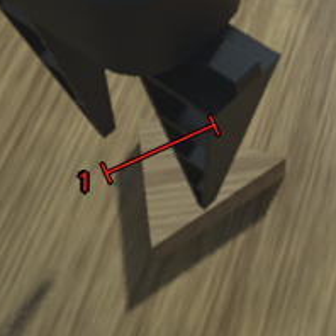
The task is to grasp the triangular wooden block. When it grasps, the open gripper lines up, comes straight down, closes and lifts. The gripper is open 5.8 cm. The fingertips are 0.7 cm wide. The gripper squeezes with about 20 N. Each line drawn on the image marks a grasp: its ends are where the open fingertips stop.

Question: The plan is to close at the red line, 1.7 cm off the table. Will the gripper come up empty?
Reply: Yes
